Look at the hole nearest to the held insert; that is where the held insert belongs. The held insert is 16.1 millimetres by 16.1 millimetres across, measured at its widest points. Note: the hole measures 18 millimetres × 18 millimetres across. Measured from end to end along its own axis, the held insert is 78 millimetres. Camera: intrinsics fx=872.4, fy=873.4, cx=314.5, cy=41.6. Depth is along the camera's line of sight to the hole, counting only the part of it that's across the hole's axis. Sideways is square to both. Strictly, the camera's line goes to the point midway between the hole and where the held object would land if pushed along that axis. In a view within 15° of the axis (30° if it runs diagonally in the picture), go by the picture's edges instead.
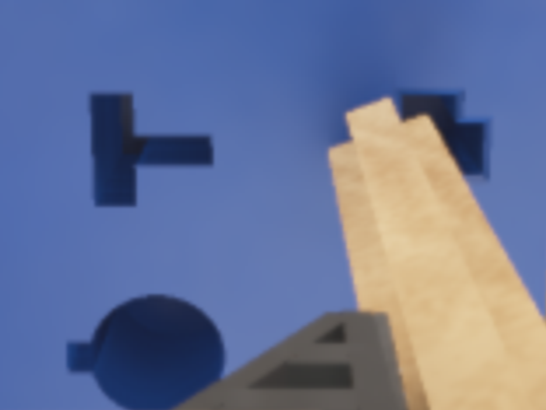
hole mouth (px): (428, 150)
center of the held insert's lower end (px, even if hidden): (383, 149)
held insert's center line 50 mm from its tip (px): (449, 327)
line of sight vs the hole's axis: 21°
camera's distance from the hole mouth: 13.9 cm
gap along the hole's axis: 0.4 mm
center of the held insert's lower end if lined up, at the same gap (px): (428, 151)
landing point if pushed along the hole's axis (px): (383, 149)
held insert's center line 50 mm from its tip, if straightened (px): (440, 313)
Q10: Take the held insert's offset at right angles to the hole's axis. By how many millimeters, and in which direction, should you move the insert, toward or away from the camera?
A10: 3.1 mm away from the camera
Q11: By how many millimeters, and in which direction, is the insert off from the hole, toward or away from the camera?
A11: 3.1 mm toward the camera
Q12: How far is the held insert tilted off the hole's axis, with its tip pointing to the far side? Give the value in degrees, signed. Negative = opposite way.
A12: -2
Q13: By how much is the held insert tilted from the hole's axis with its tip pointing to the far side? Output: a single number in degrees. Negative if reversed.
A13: -2
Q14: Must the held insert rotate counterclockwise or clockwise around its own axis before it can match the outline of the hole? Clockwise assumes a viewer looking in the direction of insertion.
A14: clockwise
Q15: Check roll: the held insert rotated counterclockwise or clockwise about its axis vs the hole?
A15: counterclockwise
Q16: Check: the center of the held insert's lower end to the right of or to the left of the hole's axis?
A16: left
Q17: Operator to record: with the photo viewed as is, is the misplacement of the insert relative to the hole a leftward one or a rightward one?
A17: Leftward
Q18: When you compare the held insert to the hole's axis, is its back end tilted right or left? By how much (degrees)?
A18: 0°
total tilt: 2°
